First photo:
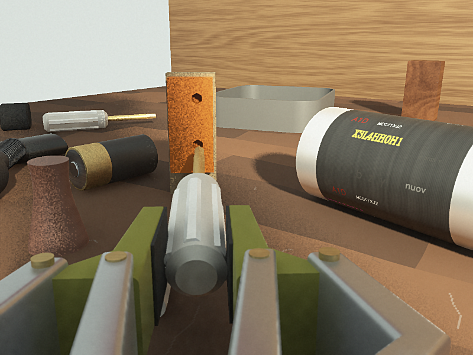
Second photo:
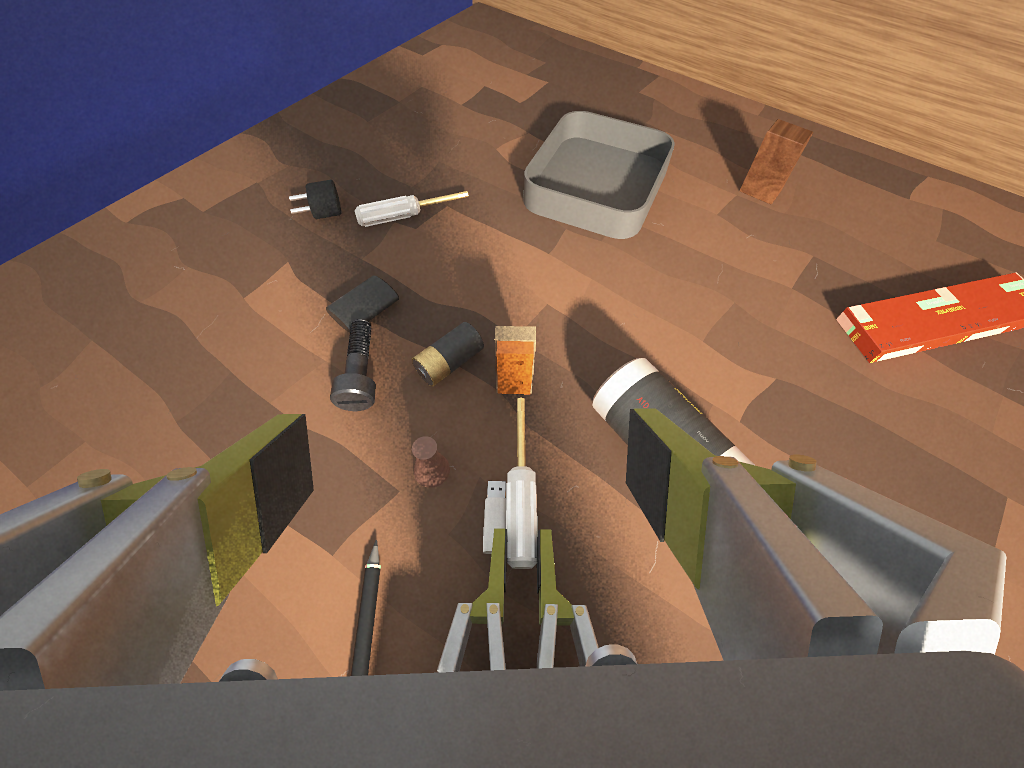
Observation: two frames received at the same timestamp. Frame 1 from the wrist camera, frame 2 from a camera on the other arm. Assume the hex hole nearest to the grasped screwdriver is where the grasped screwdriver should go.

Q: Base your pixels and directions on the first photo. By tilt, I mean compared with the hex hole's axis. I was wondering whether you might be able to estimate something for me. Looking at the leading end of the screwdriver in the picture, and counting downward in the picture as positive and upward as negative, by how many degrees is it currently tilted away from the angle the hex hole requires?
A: -5.2°

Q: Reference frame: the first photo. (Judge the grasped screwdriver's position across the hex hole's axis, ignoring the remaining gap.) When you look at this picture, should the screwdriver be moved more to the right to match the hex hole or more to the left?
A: left

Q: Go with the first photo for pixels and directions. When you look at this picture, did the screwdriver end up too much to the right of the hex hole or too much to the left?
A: right

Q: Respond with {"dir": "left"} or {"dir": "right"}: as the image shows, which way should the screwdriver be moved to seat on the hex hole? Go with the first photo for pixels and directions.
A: {"dir": "left"}
